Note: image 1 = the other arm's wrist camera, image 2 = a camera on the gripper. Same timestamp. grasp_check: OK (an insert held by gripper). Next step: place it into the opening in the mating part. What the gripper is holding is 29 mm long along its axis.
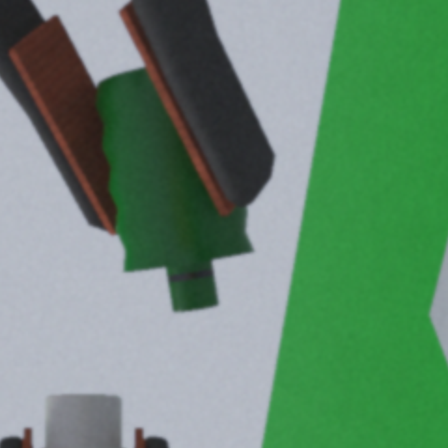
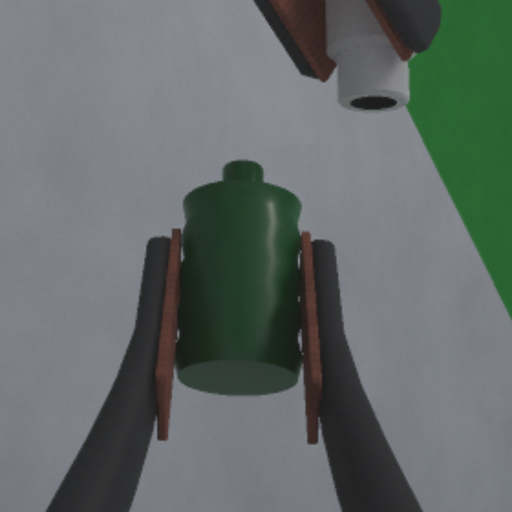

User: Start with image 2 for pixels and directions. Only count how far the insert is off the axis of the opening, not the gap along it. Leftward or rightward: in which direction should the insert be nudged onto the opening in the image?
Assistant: Rightward
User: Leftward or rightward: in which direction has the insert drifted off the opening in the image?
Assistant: Leftward
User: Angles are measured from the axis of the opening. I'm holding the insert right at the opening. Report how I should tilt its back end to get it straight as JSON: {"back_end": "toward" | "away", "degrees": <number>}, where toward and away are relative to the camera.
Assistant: {"back_end": "away", "degrees": 14}
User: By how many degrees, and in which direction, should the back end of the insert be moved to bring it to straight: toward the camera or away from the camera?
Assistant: 14°, away from the camera
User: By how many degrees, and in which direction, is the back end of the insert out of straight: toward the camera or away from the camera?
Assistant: 14°, toward the camera
